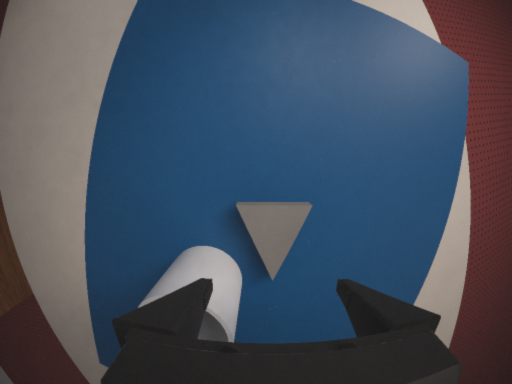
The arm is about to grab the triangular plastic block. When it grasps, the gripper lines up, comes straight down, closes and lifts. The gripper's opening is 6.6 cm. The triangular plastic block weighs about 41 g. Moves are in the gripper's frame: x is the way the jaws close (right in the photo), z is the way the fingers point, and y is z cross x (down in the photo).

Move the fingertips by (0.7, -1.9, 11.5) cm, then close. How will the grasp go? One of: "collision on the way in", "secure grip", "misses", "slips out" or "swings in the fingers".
collision on the way in

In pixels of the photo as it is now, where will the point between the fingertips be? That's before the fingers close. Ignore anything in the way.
(276, 206)

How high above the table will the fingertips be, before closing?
0.4 cm
